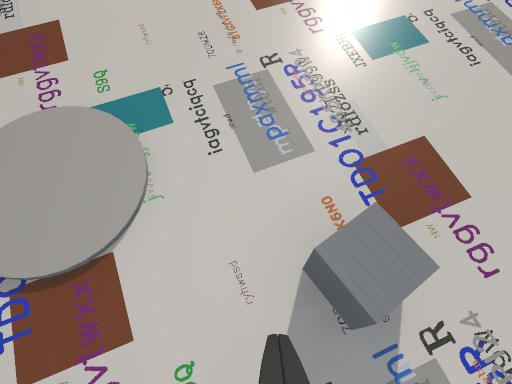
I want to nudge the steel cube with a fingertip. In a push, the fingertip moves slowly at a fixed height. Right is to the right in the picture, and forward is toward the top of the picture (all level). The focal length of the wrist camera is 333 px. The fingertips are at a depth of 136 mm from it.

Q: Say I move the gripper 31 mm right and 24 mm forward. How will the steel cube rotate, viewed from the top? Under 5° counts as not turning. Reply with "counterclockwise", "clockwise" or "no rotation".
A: no rotation

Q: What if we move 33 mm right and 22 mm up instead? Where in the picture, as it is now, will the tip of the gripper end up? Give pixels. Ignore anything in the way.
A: (376, 336)
